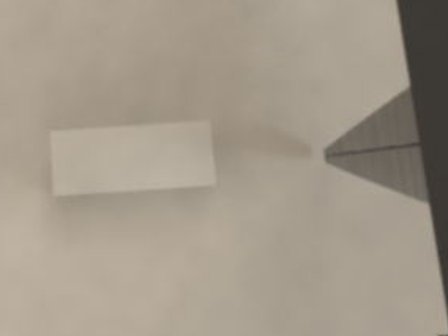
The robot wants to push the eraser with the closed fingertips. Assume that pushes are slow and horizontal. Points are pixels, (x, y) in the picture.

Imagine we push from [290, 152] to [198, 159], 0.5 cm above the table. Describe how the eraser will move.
It slides along with almost no turn.
